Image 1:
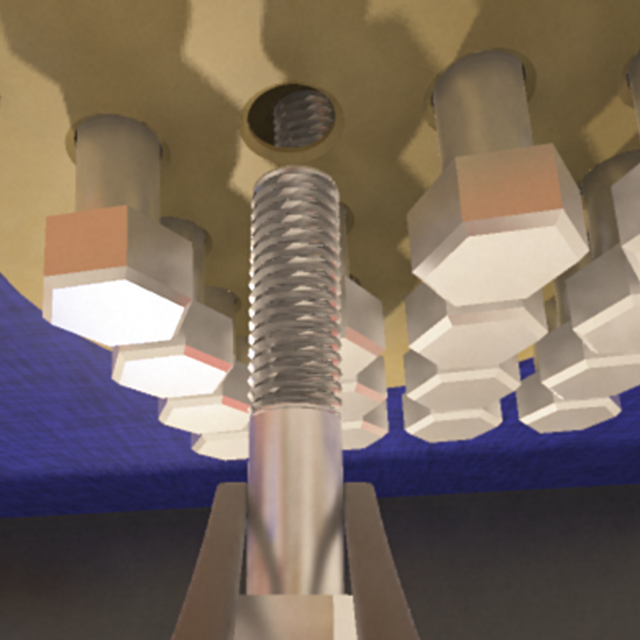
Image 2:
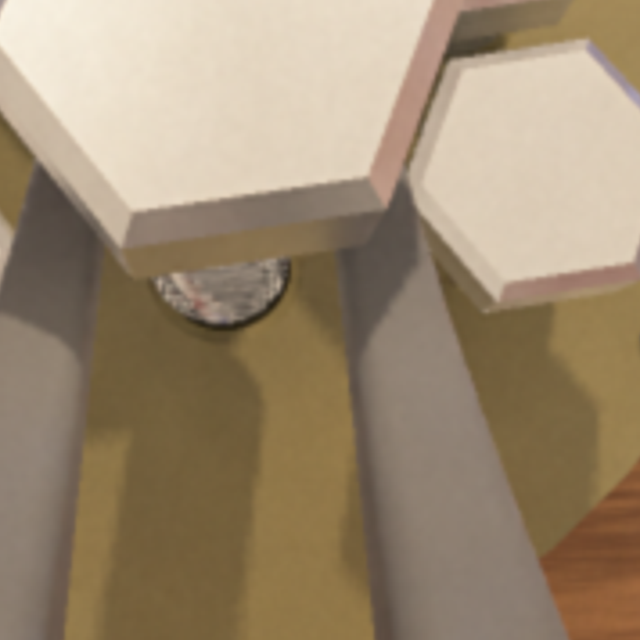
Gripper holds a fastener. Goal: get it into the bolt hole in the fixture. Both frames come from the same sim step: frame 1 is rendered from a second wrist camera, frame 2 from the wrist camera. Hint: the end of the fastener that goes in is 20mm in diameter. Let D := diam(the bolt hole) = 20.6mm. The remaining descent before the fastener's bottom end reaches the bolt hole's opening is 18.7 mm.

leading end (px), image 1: [295, 192]
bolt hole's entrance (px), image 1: [291, 125]
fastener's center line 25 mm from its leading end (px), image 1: [295, 295]
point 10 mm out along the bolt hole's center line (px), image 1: [293, 163]
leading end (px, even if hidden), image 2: [219, 254]
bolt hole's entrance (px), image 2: [224, 262]
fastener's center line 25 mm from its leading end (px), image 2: [219, 221]
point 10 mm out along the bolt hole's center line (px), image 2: [222, 254]
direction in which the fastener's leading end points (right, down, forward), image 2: [0.00, 0.26, 0.97]
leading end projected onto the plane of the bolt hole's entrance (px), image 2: [224, 271]
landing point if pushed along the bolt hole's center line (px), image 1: [291, 121]
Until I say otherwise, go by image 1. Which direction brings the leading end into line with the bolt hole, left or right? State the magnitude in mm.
0 mm
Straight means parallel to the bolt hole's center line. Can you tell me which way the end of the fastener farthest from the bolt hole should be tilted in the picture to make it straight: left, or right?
Right
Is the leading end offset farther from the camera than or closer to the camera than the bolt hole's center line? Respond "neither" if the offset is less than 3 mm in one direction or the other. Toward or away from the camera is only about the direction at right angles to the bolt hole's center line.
neither
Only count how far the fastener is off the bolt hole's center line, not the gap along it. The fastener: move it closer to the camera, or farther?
Farther
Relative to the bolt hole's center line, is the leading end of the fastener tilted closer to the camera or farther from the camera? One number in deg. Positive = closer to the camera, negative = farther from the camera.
1
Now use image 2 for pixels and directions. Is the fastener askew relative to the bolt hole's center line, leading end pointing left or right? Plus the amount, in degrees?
3° left
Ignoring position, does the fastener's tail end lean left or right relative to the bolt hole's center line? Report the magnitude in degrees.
3° right
